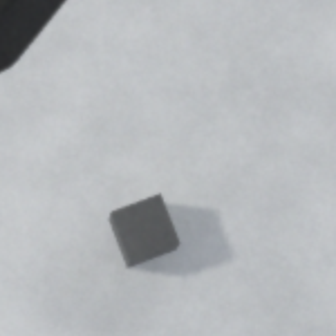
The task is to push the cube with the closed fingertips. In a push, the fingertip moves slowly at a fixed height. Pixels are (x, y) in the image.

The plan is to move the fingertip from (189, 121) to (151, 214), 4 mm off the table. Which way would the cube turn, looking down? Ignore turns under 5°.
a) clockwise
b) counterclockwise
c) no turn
c
